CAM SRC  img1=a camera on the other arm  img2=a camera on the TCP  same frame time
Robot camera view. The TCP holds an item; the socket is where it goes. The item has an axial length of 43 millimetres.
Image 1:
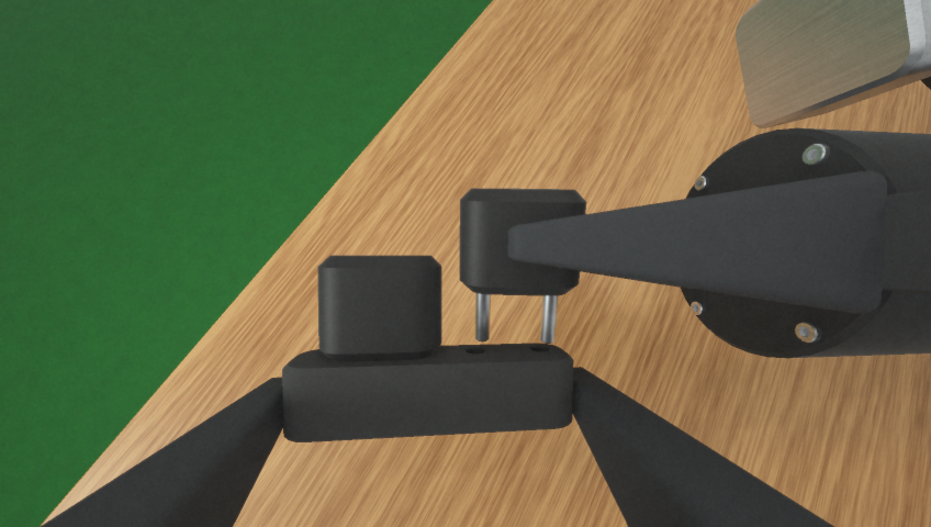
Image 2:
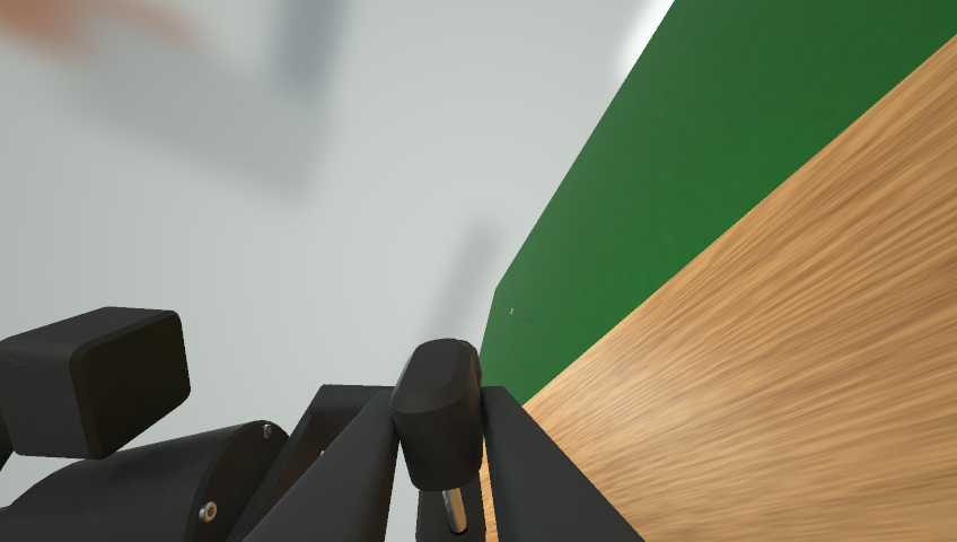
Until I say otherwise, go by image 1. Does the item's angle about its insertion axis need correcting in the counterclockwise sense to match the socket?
Yes.
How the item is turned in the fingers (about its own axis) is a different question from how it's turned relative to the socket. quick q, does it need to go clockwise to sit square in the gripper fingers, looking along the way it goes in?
no
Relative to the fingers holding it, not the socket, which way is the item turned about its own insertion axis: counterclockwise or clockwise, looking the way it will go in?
Clockwise
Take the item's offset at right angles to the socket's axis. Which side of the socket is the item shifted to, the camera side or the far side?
The far side, 2 mm.
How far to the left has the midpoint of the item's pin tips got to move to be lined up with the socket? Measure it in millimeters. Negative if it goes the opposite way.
2
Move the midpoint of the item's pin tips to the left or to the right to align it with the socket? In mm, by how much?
left, 2 mm
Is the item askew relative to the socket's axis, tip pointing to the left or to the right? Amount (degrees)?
left, 2°
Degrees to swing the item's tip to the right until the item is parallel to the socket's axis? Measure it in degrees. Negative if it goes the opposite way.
2
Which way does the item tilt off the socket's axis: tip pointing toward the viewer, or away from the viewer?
away
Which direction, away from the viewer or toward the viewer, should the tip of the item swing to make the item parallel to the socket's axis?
toward
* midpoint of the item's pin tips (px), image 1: (514, 340)
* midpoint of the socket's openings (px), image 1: (508, 349)
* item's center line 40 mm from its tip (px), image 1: (521, 201)
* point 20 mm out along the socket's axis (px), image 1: (508, 281)
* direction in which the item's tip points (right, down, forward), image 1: [-0.01, 0.97, 0.24]
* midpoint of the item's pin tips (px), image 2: (462, 494)
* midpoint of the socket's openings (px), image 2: (457, 494)
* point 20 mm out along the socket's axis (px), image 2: (458, 437)
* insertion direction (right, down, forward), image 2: [-0.03, 0.97, 0.24]
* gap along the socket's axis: 2 mm
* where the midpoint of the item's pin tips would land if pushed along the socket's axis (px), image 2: (462, 500)
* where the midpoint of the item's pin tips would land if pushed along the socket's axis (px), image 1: (514, 348)
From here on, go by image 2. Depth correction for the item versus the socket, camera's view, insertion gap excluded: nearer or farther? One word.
farther
